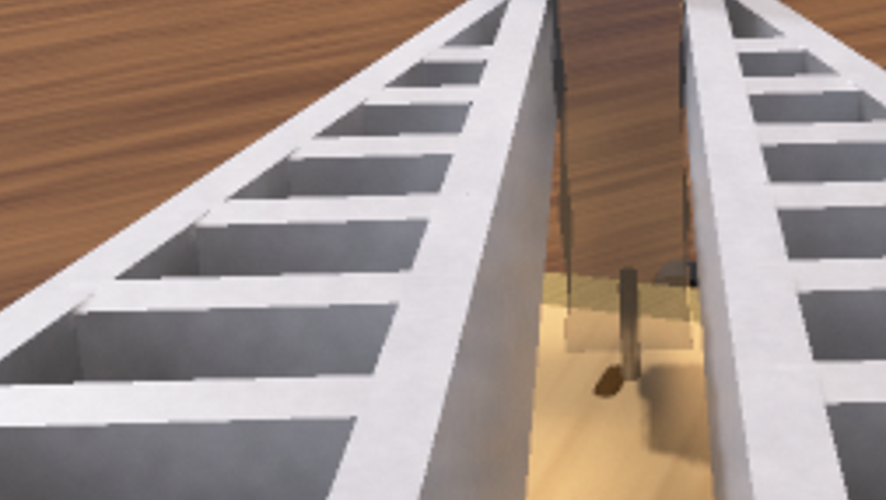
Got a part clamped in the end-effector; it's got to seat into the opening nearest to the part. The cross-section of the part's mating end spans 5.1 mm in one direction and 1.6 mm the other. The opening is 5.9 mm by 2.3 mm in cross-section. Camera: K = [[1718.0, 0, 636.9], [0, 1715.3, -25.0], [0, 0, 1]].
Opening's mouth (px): [612, 380]
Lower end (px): [631, 367]
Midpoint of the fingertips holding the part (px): [619, 31]
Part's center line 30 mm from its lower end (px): [619, 45]
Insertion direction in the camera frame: [0.03, 0.96, 0.29]
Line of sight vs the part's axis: 60.6°
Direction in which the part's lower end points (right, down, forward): [0.03, 0.96, 0.29]
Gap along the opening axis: 1 mm
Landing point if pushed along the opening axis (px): [631, 380]
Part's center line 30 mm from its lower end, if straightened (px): [620, 45]
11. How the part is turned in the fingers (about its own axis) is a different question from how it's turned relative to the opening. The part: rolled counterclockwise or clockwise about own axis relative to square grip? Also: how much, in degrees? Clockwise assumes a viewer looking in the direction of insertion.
Can't tell exactly from this view: somewhere between 10.0° clockwise and 18.0° counterclockwise. A closer look or another angle would help.
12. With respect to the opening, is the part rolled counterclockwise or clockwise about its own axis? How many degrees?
Unclear from this view: somewhere between 6.0° counterclockwise and 34.0° counterclockwise. I'd look again from closer, or from another side.
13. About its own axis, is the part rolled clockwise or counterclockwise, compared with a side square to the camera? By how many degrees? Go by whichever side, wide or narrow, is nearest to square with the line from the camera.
Can't tell exactly from this view: somewhere between 5.0° clockwise and 23.0° counterclockwise. A closer look or another angle would help.
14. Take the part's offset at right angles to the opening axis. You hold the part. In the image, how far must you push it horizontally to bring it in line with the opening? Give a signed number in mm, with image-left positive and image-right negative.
+2 mm
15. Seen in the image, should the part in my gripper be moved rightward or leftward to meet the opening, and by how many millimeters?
Leftward, 2 mm
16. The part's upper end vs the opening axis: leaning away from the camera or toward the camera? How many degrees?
0.0°
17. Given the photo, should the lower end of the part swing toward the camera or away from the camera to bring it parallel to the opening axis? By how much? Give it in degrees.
0.0°
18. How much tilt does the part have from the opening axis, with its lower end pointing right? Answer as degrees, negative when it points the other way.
0.1
